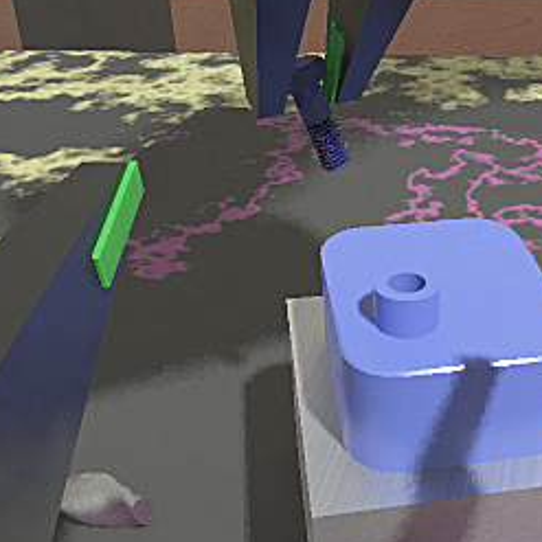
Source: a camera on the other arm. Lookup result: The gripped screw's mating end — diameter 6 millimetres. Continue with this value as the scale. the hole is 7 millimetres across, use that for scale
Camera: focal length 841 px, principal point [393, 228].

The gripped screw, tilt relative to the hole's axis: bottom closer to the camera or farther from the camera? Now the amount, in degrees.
Closer, 1 degree

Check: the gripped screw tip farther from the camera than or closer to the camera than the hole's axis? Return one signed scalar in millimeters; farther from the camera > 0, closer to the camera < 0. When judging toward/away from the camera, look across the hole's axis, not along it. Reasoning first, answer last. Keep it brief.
Bottom at [337, 164], hole at [406, 282]
Gap along the axis ≈ 11.8 mm
Pushed straight in, it lands at [339, 217]
Its miss has a component of 66.0 px farther from the camera
Scale that way ≈ 2.53 px/mm
Offset = 66.0 / 2.53 = 26.1 mm
Answer: 26.1

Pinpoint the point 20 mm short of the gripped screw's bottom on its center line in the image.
[298, 72]

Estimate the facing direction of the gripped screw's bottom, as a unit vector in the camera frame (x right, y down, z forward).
[0.33, 0.84, 0.43]

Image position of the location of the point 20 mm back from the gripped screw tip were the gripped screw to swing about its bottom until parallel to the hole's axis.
[333, 67]

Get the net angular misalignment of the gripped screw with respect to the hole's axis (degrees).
19 degrees

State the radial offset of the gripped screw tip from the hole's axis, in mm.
29.0 mm
